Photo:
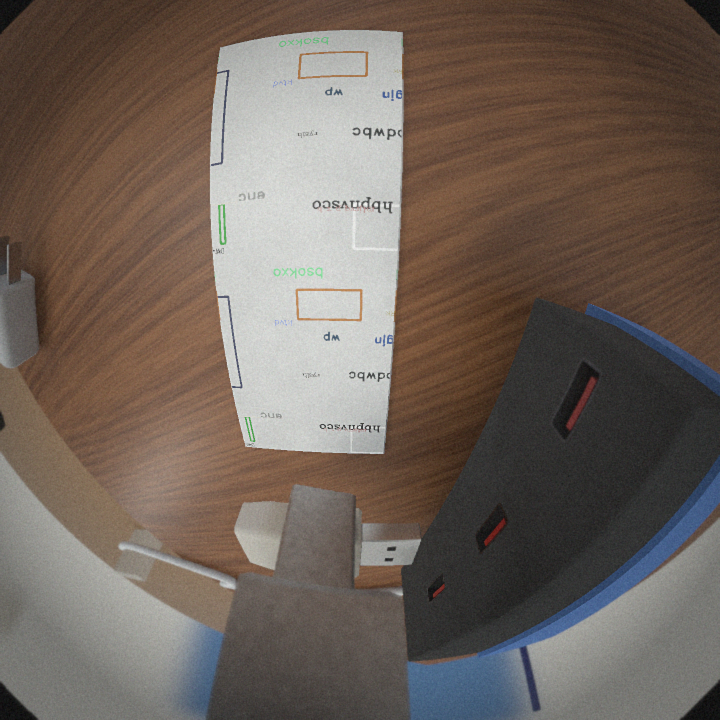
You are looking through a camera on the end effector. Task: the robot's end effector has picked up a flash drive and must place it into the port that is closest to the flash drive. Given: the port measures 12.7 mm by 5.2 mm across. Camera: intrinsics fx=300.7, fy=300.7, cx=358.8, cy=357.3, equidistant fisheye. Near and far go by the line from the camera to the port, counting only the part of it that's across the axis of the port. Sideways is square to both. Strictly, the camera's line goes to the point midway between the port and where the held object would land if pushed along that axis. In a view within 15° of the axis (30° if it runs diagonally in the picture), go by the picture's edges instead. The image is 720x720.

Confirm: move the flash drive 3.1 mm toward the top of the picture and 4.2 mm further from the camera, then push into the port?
Not yet. That move goes the wrong way. Tilt the flash drive's back end 4 deg toward the top of the picture and 7 deg nearer to the camera, pivoting on its tip. Move the flash drive 3.1 mm toward the top of the picture and 4.2 mm nearer to the camera. Then push it straight in.
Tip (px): (415, 544)
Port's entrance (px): (490, 529)
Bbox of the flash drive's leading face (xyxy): [410, 522, 422, 565]
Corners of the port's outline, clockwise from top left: (500, 504), (507, 522), (480, 553), (475, 535)
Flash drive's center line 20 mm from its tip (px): (322, 543)
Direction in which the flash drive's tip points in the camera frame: [1.00, 0.04, 0.00]
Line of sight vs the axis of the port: 58 deg
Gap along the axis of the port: 16.1 mm
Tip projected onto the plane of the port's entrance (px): (480, 543)
